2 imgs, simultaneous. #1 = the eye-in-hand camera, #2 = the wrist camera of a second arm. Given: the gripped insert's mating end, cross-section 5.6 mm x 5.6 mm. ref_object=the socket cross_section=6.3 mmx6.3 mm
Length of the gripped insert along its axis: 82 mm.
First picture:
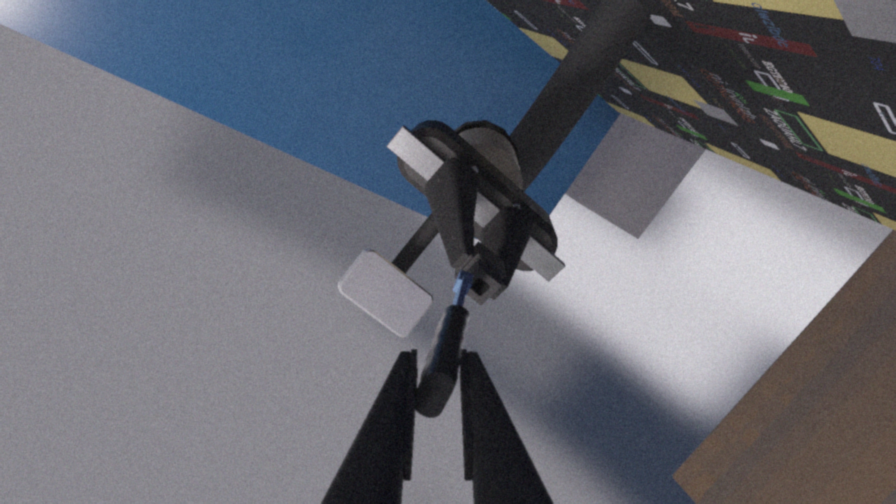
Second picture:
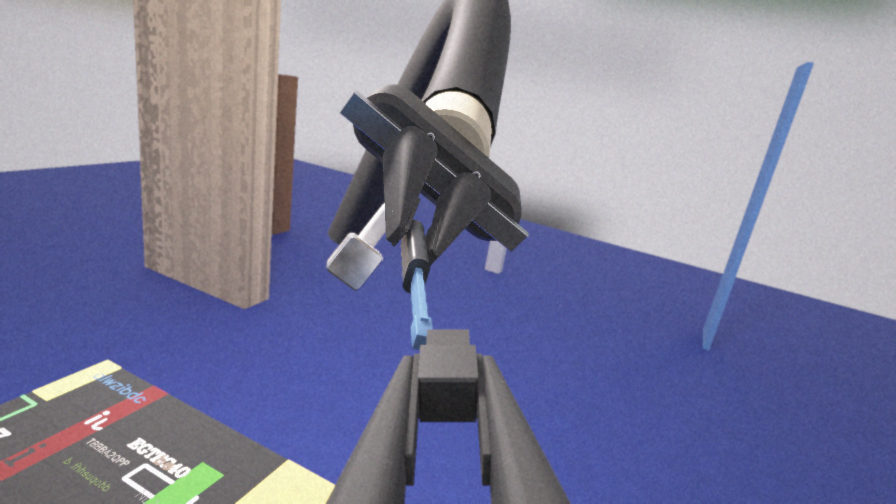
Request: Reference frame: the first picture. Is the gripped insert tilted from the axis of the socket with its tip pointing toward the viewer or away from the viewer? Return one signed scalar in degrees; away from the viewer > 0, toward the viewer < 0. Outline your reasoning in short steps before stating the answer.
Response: If it were straight, the gripped insert would be seen about 26° from end-on
It's seen about 22° from end-on
Its tail end leans 26 - 22 = 4° toward the viewer, so its tip points away from the viewer
Final answer: 4

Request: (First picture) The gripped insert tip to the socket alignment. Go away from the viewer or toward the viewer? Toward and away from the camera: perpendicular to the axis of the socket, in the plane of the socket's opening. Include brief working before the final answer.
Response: The first picture: tip at [464, 277], socket at [479, 286]
The second picture: tip at [423, 343], socket at [448, 346]
Let g be the gap along the axis, d the offset away from the first picture's camera, and s the offset to the right in the first picture
s ≈ -6.2 mm
In the first picture it looks -3.8 mm out along the axis: 0.45 g + 0.89 d + 0.03 s = -3.8
In the second picture it looks -7.6 mm across the axis (right is positive): 0.65 d + 0.76 s = -7.6
Solving: g = 0.8 mm, d = -4.4 mm
Final answer: Away

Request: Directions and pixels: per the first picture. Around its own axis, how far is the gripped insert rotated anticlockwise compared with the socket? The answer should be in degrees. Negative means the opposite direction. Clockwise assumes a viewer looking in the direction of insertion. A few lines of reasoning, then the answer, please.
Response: Across its tip, its midline runs from [458, 274] to [471, 280]
Matched to the socket, that would run from [459, 272] to [469, 281]
So it's rolled about 17° anticlockwise
Final answer: 17

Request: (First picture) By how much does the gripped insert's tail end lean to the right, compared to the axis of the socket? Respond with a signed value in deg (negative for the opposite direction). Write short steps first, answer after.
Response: Tip at [464, 277]
50 mm back along its center line: [449, 336]
If it were straight, that would be at [460, 347]
The difference has a component of 11.7 px to the left
At about 3.2 px/mm, that's 11.7 / 3.2 = 3.7 mm
Its tail end leans asin(3.7 / 50) = 4° that way, so its tip points to the right
Final answer: -4

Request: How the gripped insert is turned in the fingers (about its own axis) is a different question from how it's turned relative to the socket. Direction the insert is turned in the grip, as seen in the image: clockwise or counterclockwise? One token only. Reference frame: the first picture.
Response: clockwise

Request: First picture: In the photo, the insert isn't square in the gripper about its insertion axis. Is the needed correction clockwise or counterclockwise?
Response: Counterclockwise

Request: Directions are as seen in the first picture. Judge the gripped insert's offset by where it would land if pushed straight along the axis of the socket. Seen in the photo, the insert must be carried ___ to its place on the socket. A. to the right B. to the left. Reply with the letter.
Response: A

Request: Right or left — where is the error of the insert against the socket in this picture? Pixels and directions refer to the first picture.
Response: Left

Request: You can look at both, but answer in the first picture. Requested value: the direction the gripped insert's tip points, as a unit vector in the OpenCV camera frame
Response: [0.13, -0.32, 0.94]

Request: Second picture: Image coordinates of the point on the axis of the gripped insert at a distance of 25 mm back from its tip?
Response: [418, 300]

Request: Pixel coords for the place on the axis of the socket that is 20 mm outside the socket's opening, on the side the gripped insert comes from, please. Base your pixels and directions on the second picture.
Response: [448, 310]

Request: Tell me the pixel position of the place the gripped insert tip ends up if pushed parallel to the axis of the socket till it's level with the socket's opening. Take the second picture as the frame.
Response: [422, 344]

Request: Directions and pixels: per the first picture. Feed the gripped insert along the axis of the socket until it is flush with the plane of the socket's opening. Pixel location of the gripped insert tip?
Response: [464, 276]
